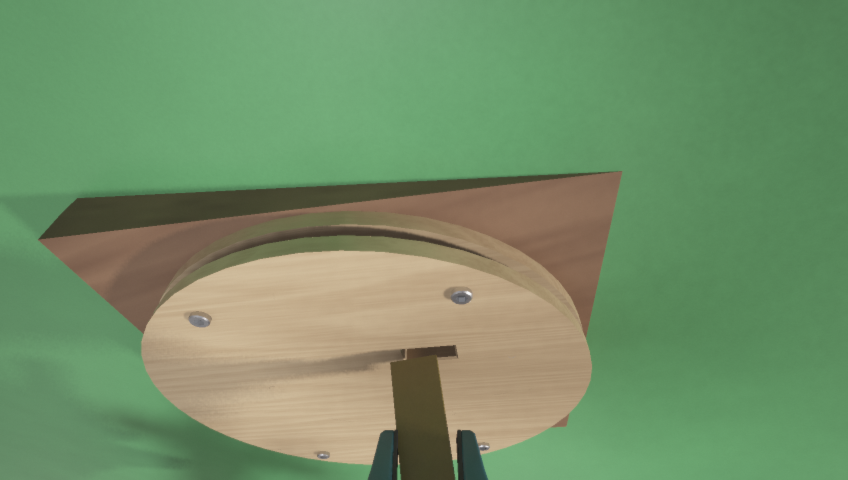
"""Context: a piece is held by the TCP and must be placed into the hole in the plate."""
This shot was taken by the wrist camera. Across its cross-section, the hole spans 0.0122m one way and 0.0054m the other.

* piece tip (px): (414, 360)
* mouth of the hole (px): (429, 354)
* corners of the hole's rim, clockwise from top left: (402, 350), (454, 346), (456, 357), (406, 361)
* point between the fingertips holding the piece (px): (427, 433)
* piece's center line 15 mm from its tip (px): (422, 429)
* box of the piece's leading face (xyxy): [390, 354, 437, 366]
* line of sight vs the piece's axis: 74.1°
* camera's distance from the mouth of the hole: 10.5 cm
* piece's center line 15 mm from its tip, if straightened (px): (412, 426)
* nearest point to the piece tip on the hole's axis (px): (429, 362)
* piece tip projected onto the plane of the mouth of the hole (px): (414, 352)

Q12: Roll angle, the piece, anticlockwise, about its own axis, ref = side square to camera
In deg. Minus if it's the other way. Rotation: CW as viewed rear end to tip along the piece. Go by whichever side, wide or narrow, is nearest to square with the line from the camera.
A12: 6.2

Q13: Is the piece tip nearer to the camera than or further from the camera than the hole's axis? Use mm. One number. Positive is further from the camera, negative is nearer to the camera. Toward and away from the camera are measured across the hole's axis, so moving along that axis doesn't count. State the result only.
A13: -0.6

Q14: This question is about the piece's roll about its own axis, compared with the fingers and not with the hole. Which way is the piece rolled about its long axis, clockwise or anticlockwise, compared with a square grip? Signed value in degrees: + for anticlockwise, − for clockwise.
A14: 7.0

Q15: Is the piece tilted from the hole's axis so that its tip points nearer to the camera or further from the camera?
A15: nearer
